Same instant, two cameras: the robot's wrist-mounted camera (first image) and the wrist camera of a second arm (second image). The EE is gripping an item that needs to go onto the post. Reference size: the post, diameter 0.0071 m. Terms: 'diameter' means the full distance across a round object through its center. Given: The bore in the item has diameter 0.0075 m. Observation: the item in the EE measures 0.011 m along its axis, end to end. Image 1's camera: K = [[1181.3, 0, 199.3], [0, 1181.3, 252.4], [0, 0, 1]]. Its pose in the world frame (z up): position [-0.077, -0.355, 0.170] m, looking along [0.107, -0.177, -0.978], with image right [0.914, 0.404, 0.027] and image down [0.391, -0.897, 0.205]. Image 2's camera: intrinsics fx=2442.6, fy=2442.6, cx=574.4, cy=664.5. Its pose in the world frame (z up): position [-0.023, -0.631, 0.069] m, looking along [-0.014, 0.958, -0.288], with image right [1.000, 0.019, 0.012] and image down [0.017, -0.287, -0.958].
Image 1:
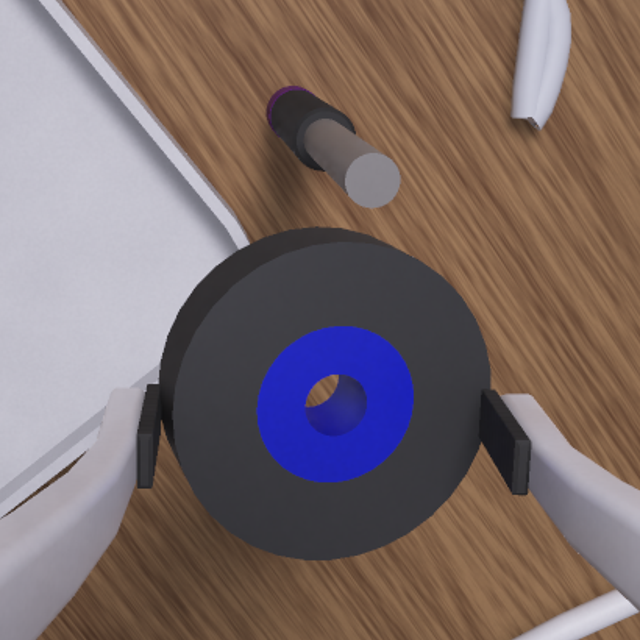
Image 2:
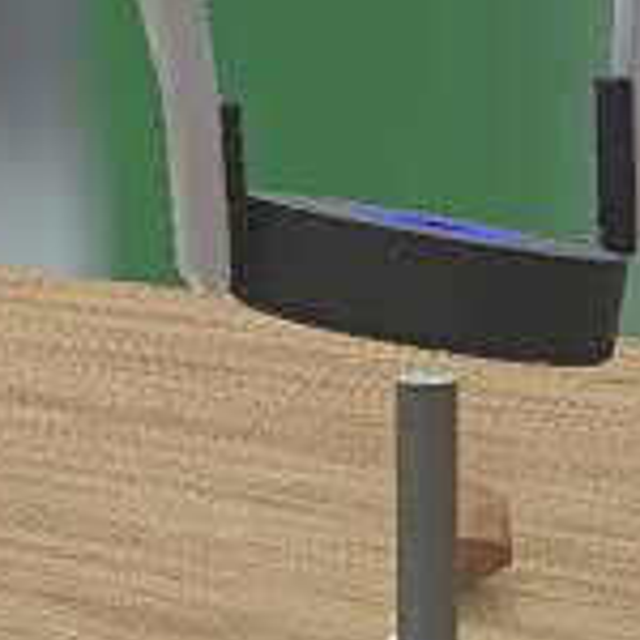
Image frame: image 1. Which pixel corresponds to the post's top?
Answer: (372, 180)
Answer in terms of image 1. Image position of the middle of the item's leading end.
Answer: (309, 378)
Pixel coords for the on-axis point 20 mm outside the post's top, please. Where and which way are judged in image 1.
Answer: (403, 206)
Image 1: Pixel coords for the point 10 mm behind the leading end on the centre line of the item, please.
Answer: (334, 403)
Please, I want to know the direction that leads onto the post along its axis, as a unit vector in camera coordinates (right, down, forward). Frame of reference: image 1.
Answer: [-0.03, -0.20, 0.98]
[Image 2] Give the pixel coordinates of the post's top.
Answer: (426, 377)
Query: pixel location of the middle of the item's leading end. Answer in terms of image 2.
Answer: (422, 330)
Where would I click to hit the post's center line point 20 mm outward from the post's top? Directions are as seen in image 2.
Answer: (425, 194)
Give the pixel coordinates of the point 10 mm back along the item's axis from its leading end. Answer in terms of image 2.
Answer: (438, 230)
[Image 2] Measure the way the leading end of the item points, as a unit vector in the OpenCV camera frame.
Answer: [-0.17, 0.96, 0.21]
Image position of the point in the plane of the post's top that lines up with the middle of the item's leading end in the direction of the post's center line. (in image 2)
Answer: (422, 421)
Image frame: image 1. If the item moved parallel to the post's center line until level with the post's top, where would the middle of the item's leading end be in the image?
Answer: (301, 356)
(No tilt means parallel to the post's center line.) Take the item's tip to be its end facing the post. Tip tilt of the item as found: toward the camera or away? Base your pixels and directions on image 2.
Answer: As found, the tip is tilted 3.6° toward the camera.
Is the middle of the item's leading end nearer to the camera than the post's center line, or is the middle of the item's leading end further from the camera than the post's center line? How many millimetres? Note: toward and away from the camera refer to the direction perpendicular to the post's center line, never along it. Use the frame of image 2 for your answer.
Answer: nearer, 24.9 mm
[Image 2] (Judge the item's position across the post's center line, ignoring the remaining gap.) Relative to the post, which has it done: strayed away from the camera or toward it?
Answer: toward
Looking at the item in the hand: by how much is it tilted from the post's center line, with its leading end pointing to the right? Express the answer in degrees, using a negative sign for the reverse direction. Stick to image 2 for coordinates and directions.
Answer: -9.5
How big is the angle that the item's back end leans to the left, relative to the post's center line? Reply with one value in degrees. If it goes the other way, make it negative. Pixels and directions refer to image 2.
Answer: -9.5
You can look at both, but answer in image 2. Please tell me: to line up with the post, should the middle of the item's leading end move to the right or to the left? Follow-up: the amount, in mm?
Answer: right, 0.5 mm
